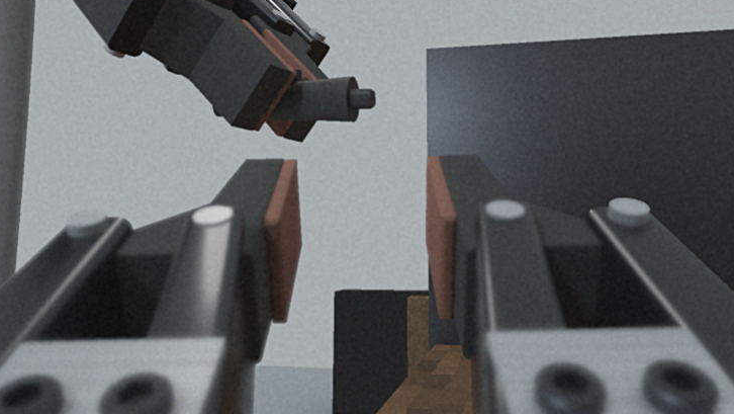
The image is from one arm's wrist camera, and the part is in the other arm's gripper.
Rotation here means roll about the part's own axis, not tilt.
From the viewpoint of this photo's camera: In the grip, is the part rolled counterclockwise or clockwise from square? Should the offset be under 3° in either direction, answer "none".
counterclockwise
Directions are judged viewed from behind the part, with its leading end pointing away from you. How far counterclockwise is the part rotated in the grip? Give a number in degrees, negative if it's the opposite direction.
-13
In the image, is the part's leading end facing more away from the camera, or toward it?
toward
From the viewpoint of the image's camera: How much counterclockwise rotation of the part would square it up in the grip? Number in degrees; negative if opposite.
-13
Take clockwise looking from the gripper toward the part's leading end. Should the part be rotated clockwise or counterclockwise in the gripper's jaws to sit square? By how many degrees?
13° counterclockwise
